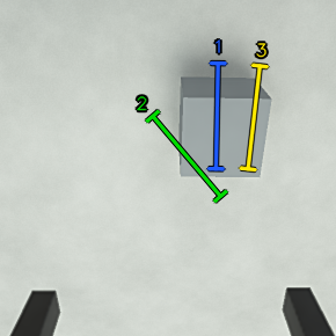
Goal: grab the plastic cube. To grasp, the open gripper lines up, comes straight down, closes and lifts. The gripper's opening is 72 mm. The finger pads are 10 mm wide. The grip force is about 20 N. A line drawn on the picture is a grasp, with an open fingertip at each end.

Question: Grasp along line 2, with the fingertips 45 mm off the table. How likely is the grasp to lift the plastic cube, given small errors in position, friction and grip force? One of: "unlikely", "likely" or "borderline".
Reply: unlikely
